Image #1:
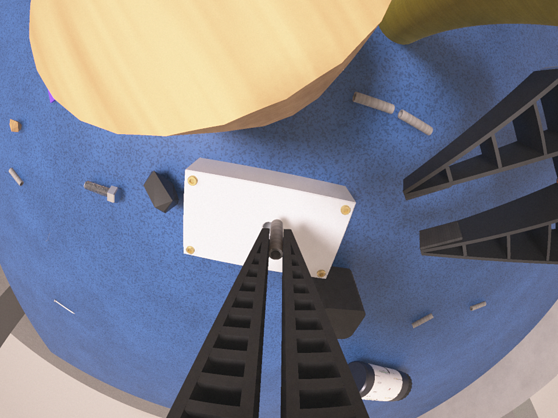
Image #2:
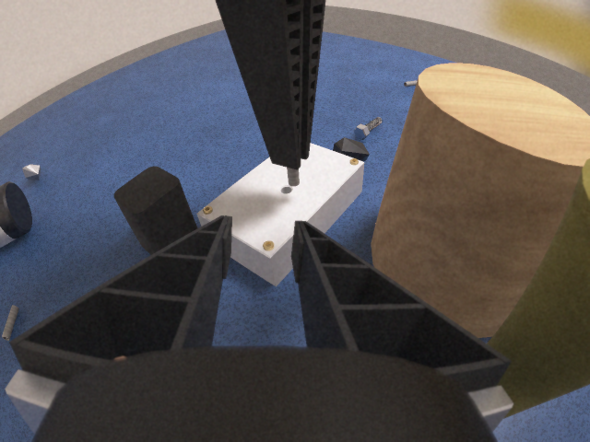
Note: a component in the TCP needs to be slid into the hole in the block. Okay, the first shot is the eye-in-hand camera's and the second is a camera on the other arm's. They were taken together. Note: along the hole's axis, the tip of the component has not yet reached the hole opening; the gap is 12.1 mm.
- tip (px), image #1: (276, 224)
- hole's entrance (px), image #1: (268, 227)
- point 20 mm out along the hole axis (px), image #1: (266, 246)
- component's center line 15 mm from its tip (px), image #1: (276, 239)
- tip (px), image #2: (294, 182)
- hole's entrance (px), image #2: (286, 189)
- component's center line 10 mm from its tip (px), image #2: (292, 169)
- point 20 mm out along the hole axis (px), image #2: (283, 164)
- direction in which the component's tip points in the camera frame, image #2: [0.07, 0.70, 0.71]
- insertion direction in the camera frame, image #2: [0.07, 0.70, 0.71]
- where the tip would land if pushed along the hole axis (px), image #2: (295, 198)
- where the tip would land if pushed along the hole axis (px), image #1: (277, 214)
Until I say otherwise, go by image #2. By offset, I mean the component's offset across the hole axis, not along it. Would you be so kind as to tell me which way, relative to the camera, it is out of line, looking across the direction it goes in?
Toward the camera
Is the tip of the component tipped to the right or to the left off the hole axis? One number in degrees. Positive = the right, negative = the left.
0.0
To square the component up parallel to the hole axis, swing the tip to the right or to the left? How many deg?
0.0 degrees
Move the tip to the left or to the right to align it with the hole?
left
